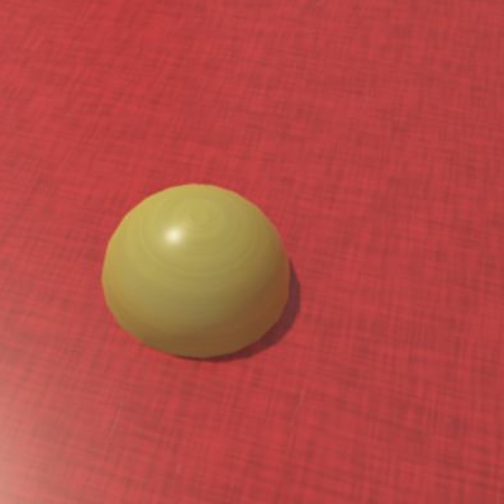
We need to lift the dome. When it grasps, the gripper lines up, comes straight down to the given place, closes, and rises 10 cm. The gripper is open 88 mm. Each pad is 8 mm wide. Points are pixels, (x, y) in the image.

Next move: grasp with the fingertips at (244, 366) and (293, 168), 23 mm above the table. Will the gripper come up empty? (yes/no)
yes
